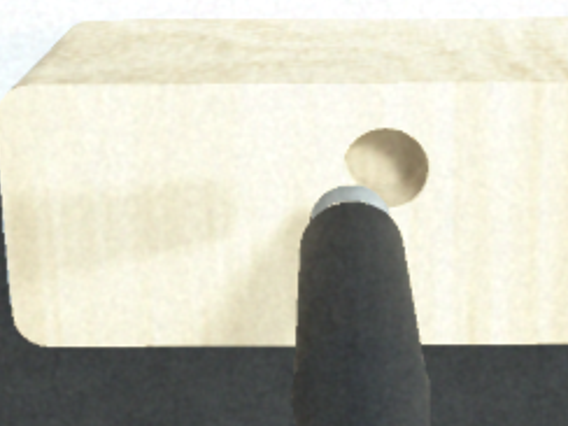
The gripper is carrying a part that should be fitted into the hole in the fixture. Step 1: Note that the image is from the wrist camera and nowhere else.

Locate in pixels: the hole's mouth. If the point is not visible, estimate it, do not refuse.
(385, 169)
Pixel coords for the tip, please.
(350, 220)
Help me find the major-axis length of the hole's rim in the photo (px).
86
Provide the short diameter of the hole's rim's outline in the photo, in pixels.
79
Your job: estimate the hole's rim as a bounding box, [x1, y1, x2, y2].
[342, 129, 427, 208]
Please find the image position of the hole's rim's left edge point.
(342, 169)
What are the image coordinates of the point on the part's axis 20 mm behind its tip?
(354, 296)
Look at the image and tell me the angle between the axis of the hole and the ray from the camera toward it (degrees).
26
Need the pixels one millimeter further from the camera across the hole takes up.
6.1
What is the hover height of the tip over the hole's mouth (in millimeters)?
10.7
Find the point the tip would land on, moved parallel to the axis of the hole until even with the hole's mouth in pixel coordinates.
(351, 186)
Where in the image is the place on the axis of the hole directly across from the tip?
(386, 203)
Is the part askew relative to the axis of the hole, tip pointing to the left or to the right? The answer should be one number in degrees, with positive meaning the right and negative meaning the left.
-3
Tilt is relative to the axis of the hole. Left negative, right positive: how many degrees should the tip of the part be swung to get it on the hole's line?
3°
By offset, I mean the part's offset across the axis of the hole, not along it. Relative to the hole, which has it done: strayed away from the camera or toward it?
away
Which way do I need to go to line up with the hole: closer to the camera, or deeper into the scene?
Closer to the camera.
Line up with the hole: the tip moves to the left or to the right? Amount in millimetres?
5.1 mm right
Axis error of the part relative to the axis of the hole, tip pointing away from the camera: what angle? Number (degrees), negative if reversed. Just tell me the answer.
2
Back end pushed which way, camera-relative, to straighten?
Away from the camera.
